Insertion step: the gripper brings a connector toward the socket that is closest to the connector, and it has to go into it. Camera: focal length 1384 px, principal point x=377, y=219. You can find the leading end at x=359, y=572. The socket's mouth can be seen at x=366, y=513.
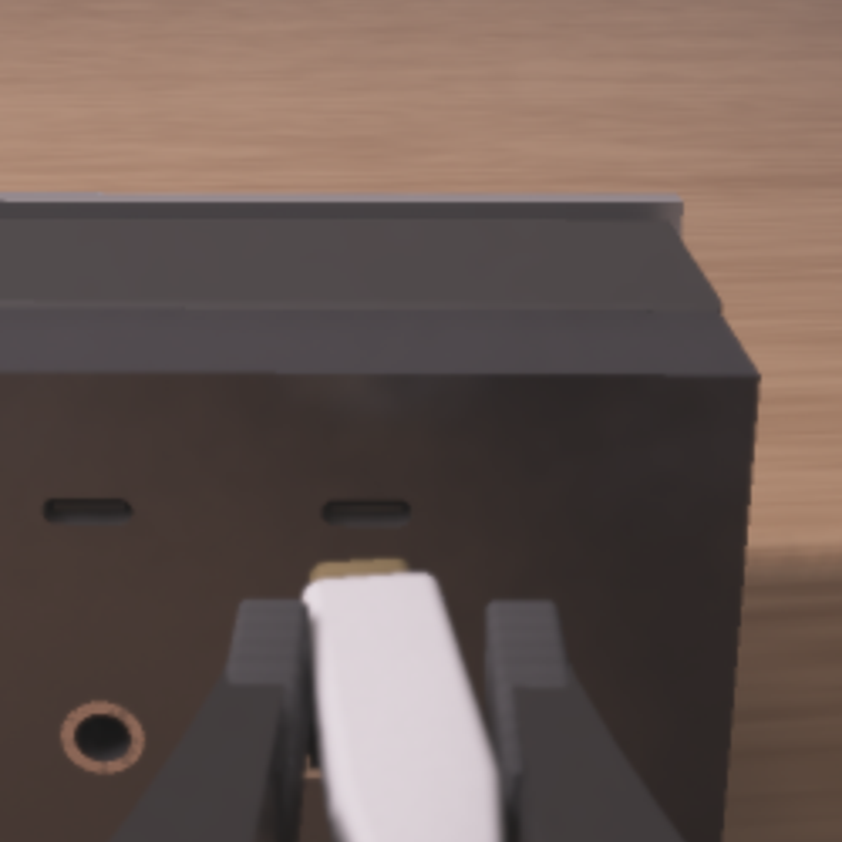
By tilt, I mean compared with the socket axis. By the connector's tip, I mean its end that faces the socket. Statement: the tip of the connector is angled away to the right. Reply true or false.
false
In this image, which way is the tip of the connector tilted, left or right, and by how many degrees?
Left, 8 degrees
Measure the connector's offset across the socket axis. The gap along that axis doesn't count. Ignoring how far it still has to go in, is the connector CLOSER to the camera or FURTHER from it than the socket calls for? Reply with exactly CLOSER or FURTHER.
CLOSER
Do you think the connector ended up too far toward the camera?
Yes
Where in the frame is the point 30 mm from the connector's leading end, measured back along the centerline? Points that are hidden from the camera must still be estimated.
x=417, y=824
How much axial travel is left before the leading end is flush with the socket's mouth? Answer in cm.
1.56 cm
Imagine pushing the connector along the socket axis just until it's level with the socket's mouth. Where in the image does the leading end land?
x=364, y=484
